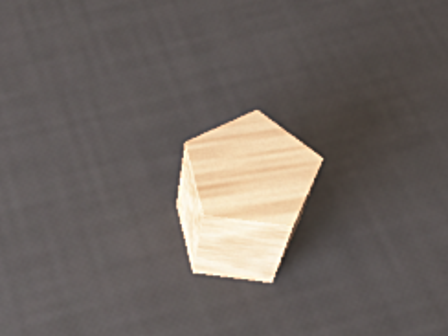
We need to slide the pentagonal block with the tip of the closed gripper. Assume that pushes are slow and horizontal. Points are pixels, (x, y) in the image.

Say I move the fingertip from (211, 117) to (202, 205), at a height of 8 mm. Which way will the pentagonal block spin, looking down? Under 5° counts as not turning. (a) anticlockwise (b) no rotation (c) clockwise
a
